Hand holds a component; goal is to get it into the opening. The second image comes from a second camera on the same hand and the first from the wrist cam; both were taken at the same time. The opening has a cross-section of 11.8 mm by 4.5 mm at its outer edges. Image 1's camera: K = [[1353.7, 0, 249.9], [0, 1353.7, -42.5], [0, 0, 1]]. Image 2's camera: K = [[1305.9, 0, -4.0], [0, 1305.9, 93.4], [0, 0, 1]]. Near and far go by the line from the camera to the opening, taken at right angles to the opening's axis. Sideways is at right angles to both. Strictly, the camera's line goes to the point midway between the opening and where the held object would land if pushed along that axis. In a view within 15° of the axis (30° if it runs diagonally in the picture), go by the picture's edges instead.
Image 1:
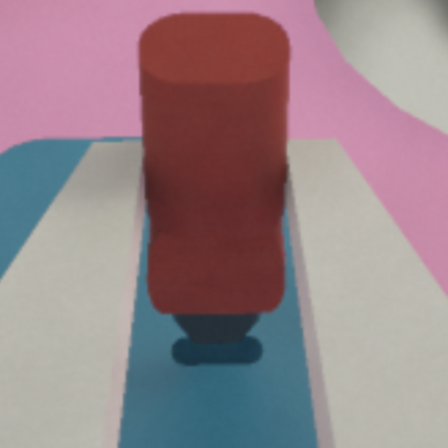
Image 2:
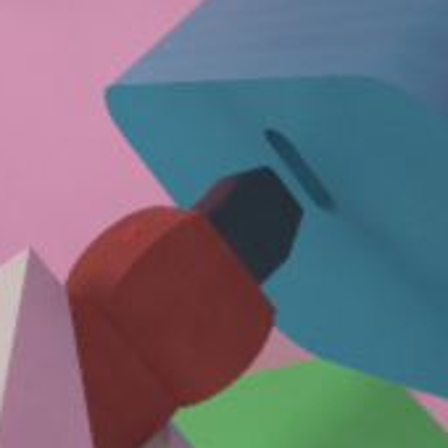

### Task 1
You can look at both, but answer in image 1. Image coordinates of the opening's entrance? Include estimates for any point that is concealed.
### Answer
(217, 350)

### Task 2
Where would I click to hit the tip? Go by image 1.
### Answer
(216, 336)

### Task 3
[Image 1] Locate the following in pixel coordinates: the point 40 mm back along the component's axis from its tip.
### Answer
(214, 101)

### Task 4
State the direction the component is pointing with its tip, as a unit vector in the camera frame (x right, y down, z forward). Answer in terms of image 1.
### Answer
[-0.01, 0.81, 0.59]

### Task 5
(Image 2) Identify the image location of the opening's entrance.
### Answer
(301, 171)

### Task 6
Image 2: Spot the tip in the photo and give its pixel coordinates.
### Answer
(283, 189)

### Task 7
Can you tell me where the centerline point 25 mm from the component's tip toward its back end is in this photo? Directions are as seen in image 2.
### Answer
(113, 356)

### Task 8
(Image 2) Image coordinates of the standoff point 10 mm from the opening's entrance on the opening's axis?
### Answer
(236, 235)

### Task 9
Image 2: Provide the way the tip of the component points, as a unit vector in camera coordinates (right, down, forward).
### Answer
[0.73, -0.64, 0.25]

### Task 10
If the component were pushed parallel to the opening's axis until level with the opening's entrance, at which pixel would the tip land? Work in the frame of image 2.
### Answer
(301, 171)

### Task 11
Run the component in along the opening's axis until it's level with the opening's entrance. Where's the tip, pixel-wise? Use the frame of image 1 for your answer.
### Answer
(217, 350)

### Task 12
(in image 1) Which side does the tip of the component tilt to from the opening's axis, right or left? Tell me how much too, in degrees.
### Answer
0°

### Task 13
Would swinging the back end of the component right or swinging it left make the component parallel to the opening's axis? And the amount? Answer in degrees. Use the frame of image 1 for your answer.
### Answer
0°

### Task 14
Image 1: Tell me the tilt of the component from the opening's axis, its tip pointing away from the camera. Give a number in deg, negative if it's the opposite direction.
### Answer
0

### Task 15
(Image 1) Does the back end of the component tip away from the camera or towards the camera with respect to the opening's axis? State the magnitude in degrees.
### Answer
0°

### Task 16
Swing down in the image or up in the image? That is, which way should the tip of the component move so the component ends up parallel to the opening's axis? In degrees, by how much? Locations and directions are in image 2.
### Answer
0°

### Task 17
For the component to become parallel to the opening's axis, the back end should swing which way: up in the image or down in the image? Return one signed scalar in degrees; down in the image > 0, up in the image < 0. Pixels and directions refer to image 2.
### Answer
0
